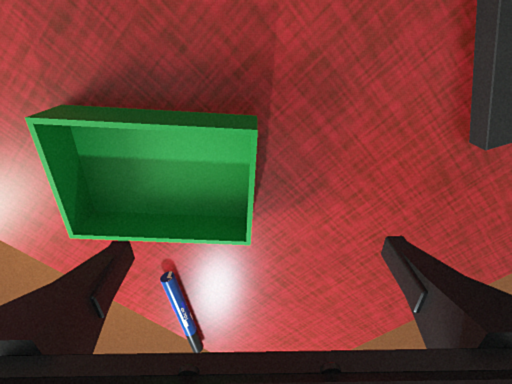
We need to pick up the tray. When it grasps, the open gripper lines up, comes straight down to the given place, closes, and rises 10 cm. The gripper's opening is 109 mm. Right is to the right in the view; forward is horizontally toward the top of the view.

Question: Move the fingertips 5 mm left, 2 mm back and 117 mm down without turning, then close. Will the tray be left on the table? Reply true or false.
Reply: false

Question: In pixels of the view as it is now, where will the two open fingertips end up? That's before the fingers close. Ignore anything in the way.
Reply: [183, 153] and [316, 151]

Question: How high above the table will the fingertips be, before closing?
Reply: 15 mm

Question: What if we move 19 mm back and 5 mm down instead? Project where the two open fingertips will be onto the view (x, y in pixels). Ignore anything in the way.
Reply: [146, 271] and [368, 268]

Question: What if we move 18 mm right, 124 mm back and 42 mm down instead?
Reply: [211, 329] and [346, 327]
